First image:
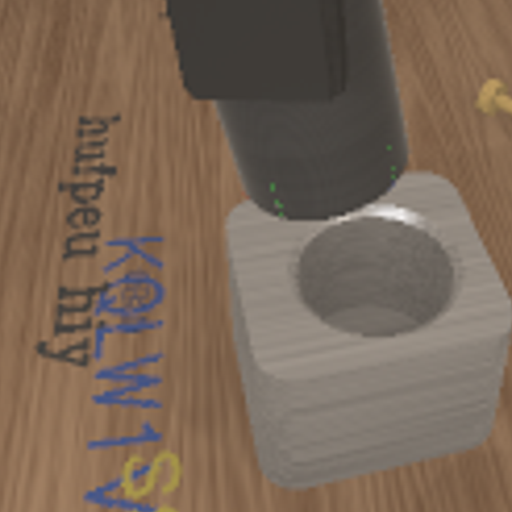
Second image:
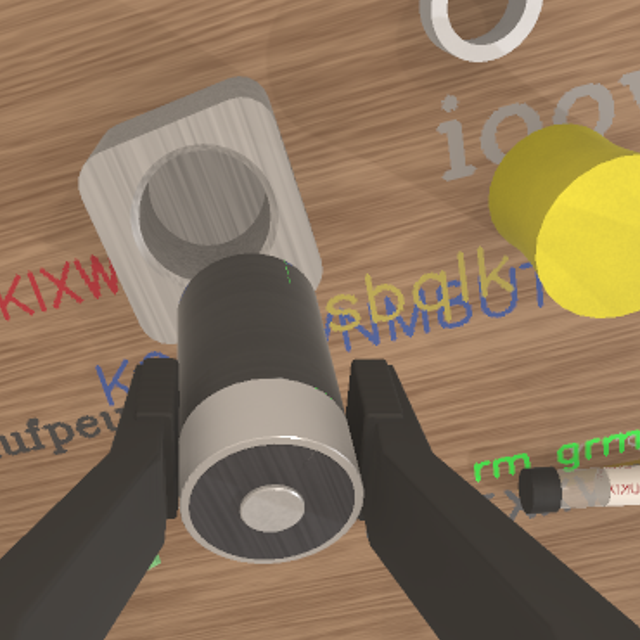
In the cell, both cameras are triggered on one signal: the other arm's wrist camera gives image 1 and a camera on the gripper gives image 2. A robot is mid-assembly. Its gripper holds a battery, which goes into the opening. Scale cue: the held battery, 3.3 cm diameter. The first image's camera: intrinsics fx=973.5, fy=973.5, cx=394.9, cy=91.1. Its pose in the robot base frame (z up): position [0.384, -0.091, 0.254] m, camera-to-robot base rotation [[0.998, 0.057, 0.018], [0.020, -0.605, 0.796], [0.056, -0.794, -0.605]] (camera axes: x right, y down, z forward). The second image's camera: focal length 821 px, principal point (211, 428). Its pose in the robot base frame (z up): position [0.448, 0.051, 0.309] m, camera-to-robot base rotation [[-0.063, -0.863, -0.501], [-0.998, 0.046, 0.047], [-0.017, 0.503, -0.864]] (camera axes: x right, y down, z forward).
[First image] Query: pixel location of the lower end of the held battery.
(324, 159)

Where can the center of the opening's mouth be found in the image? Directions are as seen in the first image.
(376, 266)

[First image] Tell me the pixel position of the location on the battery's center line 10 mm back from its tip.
(314, 120)

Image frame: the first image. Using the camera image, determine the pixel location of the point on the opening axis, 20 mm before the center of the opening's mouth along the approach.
(380, 202)

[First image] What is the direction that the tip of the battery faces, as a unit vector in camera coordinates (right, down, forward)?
[0.14, 0.76, 0.63]

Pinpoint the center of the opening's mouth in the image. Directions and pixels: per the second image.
(204, 220)

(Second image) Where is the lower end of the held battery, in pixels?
(247, 315)

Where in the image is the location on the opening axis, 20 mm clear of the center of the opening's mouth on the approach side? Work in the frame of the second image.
(202, 243)

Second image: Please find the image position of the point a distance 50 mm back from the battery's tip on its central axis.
(266, 463)

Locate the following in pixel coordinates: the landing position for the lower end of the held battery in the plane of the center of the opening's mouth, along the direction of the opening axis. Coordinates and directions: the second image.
(244, 258)

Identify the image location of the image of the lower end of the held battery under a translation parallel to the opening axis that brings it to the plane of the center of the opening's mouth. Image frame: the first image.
(322, 299)

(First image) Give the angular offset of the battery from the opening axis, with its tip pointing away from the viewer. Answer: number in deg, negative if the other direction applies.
2

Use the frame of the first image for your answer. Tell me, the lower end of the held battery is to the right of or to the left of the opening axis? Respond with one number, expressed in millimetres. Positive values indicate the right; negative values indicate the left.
-12

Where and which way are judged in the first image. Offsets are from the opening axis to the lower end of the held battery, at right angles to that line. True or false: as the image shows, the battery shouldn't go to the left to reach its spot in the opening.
True

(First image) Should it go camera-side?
No.

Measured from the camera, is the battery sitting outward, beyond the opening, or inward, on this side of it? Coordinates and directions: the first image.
Inward
